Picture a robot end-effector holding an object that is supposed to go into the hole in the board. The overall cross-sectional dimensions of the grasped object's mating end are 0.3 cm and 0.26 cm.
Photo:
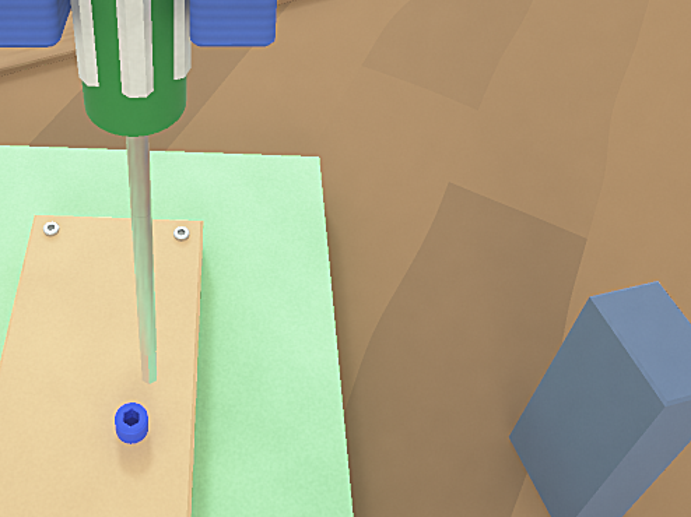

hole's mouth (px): (131, 417)
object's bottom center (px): (149, 377)
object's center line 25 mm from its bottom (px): (145, 298)
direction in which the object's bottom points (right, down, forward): [-0.02, 0.74, 0.67]
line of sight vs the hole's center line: 26°
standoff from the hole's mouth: 28.9 mm
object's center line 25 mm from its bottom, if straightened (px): (145, 298)
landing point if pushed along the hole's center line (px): (153, 448)

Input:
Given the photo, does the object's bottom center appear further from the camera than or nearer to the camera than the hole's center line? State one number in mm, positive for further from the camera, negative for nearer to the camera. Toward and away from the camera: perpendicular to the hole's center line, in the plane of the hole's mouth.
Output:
-7.1

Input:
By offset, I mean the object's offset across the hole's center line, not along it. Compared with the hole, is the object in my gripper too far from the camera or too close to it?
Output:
It's too close to the camera.

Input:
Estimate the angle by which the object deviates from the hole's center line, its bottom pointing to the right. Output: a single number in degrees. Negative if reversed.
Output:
0

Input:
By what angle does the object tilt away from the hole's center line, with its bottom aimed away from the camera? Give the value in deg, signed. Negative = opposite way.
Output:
0
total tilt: 0°
